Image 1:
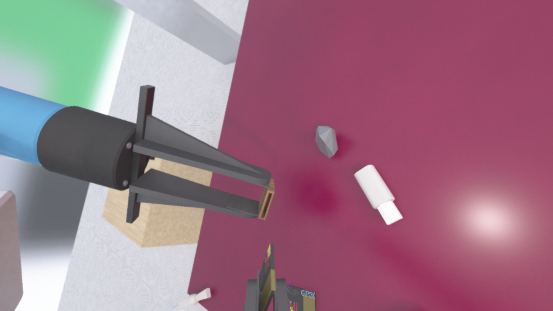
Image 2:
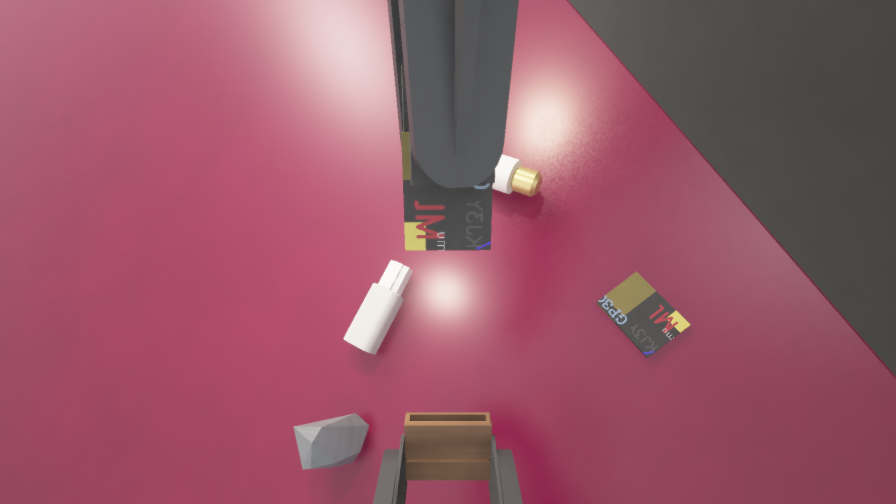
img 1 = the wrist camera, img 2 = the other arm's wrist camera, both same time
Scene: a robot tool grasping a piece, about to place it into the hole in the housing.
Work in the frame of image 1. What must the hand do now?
It's lined up and straight, so push it straight in.

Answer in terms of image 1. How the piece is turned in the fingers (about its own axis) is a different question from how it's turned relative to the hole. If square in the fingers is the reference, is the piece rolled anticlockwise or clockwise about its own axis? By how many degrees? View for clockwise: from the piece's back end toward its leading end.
16° clockwise

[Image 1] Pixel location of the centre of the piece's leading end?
(266, 258)

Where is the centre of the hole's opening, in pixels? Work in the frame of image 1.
(266, 205)

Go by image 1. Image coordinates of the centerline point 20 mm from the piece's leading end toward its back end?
(266, 286)

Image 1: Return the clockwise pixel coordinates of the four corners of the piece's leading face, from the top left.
(270, 242), (273, 243), (262, 273), (259, 272)

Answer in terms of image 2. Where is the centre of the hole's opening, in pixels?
(448, 417)

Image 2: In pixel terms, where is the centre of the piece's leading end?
(448, 249)

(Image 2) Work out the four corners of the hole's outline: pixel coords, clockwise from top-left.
(410, 414), (485, 414), (486, 421), (409, 421)

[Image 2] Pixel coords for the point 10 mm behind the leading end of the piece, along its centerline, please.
(447, 214)

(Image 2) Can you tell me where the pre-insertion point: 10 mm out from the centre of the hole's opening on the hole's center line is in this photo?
(448, 391)

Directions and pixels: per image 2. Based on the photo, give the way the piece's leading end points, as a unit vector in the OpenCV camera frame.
[0.00, 0.95, 0.30]

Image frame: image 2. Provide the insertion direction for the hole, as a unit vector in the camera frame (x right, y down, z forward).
[0.00, 0.95, 0.30]

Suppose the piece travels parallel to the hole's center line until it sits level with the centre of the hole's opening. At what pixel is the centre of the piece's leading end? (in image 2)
(448, 417)

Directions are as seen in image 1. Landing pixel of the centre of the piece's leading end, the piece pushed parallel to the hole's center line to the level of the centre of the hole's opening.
(266, 205)
